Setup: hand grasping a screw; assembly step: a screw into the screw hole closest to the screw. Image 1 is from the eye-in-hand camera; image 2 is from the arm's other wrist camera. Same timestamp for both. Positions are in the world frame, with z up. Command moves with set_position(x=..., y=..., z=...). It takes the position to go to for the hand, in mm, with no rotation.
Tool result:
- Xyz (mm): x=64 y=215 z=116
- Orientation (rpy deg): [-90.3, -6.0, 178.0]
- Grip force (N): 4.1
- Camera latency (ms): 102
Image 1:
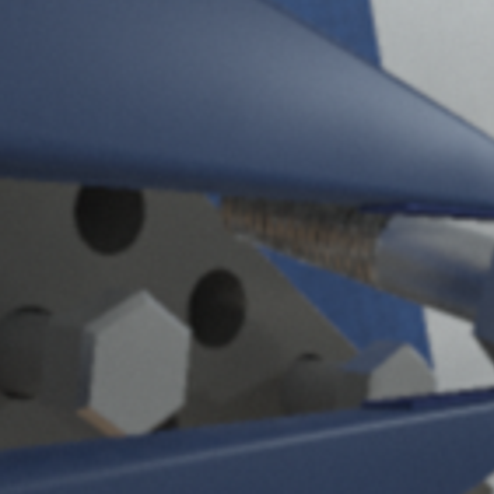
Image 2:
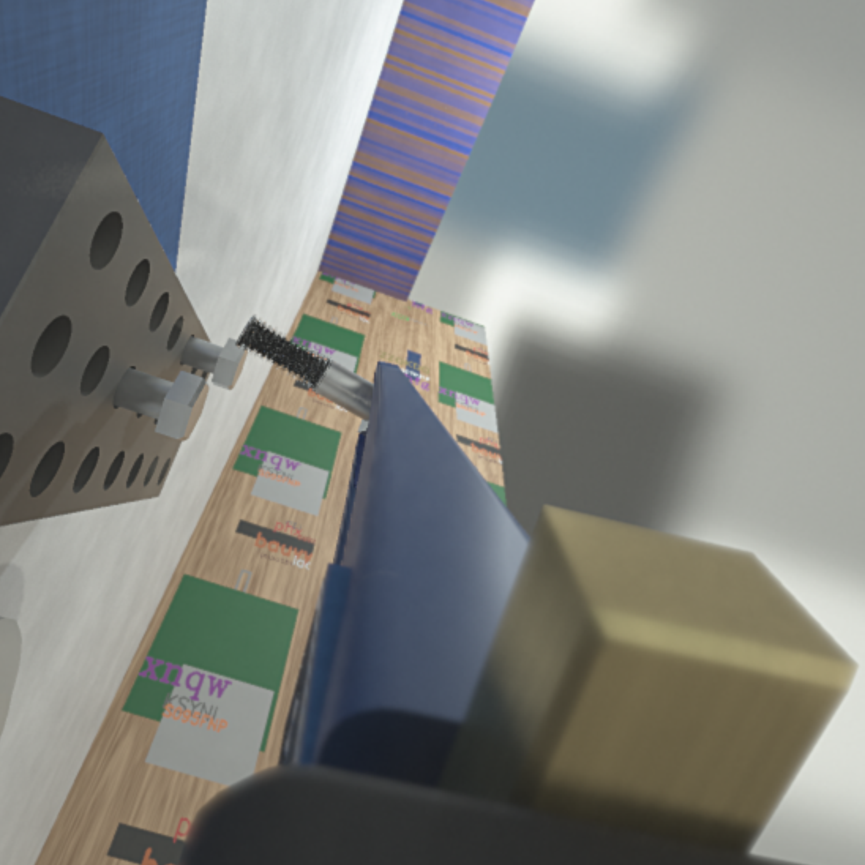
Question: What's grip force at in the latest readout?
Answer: 4.1 N
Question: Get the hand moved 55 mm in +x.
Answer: set_position(x=119, y=215, z=116)
